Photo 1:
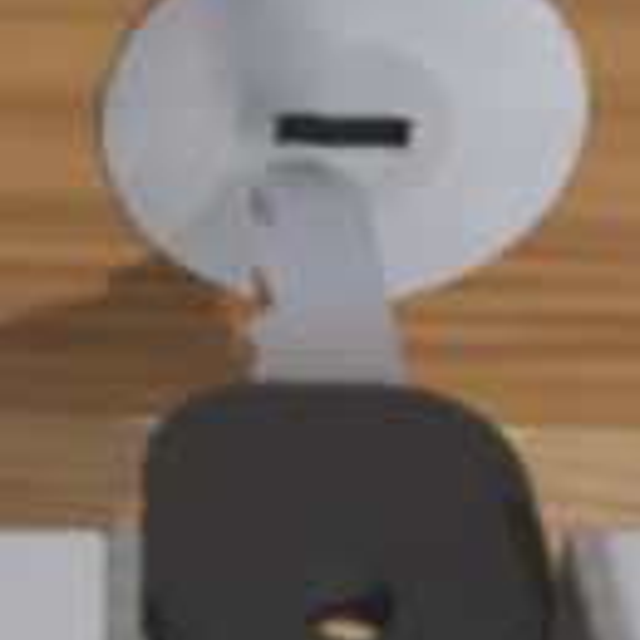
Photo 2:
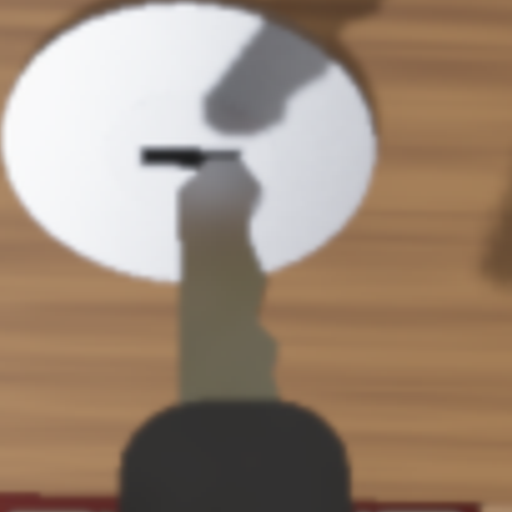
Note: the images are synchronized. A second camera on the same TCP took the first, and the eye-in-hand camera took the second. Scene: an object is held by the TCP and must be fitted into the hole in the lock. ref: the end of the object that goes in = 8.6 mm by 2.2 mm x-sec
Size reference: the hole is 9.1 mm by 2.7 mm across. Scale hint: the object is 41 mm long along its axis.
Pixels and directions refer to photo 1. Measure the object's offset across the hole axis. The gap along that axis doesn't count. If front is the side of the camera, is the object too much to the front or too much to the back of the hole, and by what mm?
Too much to the back, 1.0 mm.
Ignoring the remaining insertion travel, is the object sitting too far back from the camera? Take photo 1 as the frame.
Yes.
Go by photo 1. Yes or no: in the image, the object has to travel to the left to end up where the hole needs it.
No
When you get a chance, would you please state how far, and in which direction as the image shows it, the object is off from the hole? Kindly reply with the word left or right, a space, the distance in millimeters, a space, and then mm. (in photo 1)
left 3.5 mm
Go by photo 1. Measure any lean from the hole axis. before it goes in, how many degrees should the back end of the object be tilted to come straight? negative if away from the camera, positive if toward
-9.7°
